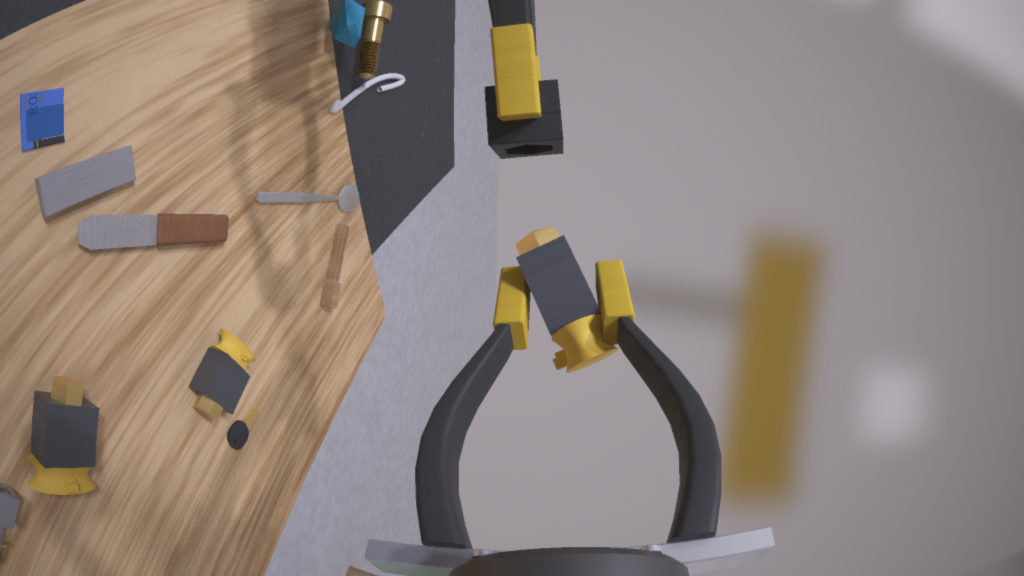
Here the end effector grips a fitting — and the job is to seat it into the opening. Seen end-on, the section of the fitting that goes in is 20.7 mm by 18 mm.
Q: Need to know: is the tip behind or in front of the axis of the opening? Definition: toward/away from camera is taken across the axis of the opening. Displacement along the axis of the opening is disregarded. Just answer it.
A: Behind

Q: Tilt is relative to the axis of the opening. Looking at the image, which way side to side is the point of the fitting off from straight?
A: Left

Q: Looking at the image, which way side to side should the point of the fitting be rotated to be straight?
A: Right

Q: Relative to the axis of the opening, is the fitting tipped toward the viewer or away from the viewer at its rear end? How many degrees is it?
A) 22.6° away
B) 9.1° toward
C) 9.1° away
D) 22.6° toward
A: D

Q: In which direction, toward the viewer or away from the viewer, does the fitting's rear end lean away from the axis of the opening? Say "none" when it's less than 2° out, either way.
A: Toward

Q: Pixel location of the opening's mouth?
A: (529, 149)

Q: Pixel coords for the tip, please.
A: (536, 238)

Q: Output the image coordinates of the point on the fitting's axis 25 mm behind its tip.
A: (560, 291)

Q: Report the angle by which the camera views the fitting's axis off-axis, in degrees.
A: 69.2°

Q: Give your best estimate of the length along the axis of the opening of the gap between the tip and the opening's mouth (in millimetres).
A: 36.3 mm

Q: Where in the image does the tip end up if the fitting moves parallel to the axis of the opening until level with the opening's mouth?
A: (530, 153)
